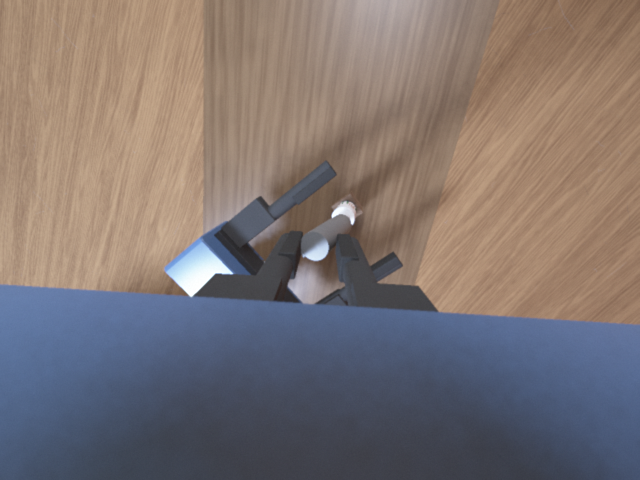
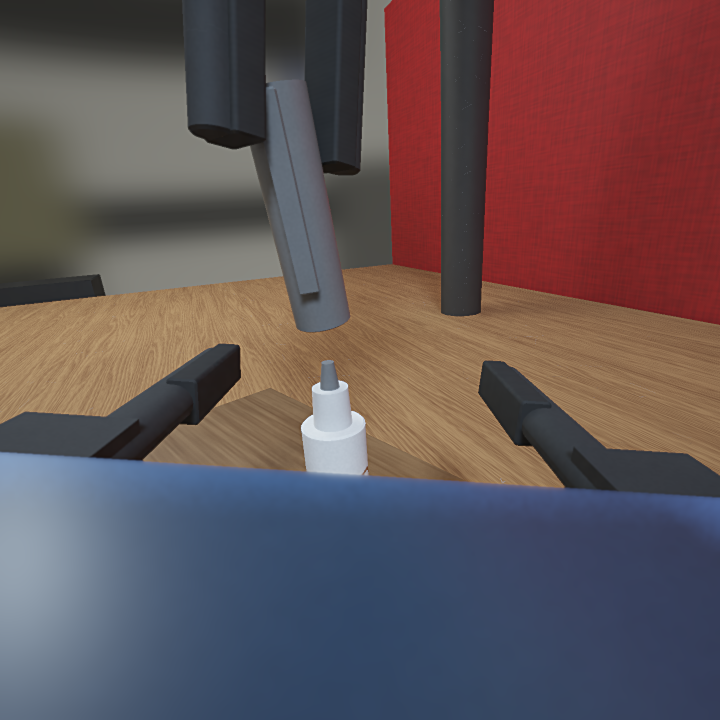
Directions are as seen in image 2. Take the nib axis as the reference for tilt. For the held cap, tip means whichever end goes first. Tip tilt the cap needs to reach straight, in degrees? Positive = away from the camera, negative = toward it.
-6.4°
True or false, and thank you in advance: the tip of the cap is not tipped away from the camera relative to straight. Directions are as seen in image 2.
False
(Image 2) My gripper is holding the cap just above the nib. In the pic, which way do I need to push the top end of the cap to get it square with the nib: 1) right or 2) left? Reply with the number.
1
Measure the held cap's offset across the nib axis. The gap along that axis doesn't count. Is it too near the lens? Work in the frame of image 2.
No
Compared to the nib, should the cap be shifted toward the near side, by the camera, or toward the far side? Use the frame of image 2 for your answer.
Toward the near side, 2 mm.
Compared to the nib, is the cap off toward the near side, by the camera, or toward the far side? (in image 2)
Toward the far side, 2 mm.
